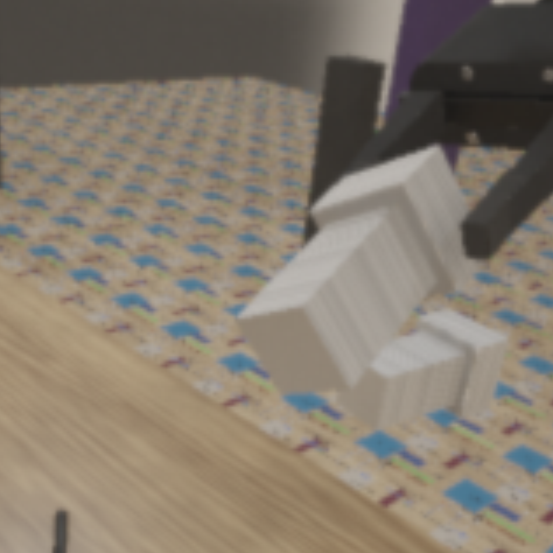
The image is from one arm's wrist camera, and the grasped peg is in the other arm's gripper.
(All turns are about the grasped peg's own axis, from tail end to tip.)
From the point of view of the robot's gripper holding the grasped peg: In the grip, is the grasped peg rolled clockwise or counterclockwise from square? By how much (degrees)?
Clockwise, 21°
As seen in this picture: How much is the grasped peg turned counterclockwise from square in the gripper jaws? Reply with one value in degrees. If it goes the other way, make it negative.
+21
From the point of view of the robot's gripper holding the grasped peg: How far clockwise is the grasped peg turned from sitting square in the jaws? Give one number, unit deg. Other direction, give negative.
+21
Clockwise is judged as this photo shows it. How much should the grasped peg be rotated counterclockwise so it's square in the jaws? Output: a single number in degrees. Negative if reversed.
-21
